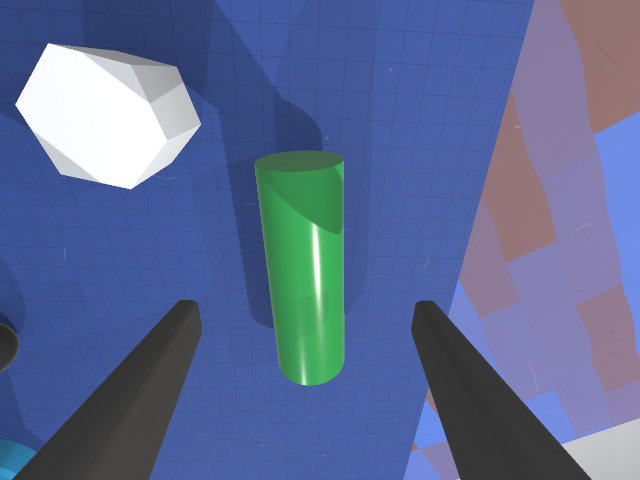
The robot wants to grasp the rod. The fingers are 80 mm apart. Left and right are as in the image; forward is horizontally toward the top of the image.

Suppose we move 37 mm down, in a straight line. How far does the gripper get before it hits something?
All the way

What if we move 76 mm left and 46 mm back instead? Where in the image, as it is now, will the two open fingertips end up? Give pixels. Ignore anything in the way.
(39, 405) and (227, 403)

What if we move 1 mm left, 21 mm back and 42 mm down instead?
(229, 294) and (385, 295)

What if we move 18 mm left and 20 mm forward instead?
(136, 270) and (368, 272)

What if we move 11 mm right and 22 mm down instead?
(241, 283) and (425, 283)

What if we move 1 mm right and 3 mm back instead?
(203, 321) and (413, 322)

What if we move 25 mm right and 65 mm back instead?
(278, 427) and (449, 426)

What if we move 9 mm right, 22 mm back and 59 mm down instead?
(253, 277) and (394, 278)

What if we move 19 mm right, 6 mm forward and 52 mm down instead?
(265, 238) and (422, 240)
